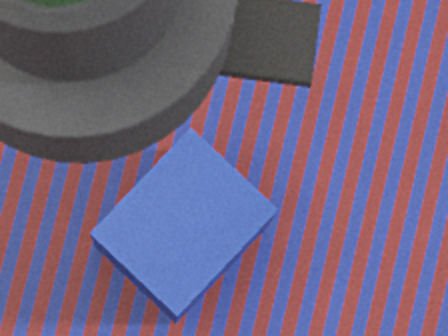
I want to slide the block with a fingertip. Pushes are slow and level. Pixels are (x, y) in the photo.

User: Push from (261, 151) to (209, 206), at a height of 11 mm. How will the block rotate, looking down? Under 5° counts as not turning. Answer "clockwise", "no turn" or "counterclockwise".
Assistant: no turn
